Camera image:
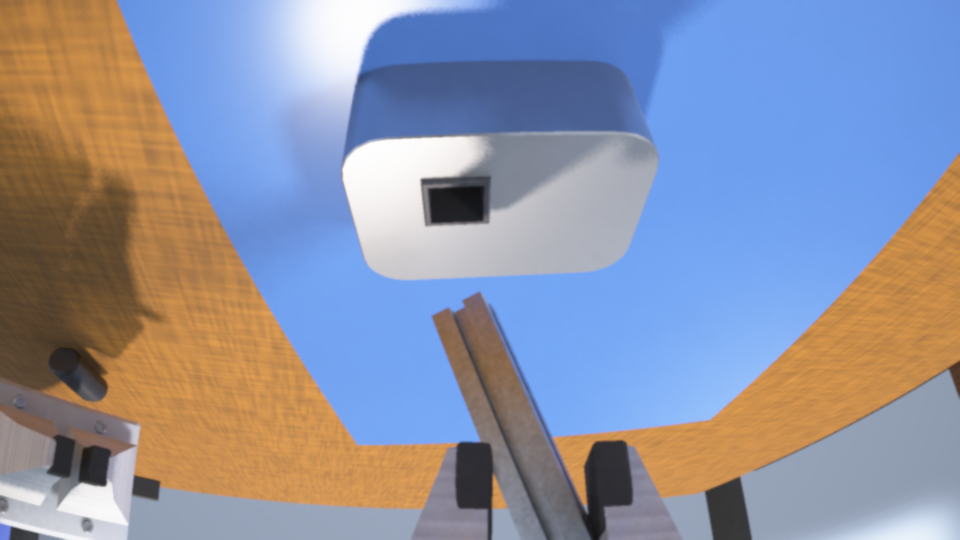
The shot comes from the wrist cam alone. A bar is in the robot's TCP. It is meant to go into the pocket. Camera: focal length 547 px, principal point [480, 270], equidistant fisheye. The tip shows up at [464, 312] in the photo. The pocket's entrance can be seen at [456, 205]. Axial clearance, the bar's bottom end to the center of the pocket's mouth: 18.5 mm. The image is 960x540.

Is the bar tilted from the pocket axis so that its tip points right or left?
left

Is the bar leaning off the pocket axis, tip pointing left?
yes

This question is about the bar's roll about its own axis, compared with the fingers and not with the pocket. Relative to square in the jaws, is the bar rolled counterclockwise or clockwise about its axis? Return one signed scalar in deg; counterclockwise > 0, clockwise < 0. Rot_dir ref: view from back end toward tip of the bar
18

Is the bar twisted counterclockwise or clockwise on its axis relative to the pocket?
counterclockwise

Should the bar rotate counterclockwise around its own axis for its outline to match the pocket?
no

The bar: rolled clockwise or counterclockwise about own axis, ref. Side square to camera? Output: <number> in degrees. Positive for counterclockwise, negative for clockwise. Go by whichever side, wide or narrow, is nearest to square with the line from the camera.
10

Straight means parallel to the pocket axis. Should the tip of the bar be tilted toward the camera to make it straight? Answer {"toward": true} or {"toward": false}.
{"toward": false}

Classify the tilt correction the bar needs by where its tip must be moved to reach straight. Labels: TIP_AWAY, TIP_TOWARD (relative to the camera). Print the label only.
TIP_AWAY

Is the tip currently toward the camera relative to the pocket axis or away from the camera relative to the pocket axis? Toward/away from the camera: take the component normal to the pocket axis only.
away

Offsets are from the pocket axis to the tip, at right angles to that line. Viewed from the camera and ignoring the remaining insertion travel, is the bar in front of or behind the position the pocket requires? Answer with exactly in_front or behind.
behind
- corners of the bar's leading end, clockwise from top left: [431, 315], [480, 291], [495, 309], [450, 332]
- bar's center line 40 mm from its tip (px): [550, 513]
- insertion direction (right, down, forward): [-0.06, -0.83, 0.56]
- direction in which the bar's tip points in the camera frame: [-0.36, -0.79, 0.49]
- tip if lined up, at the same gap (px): [460, 286]
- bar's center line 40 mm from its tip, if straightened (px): [476, 529]
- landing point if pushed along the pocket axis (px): [460, 234]
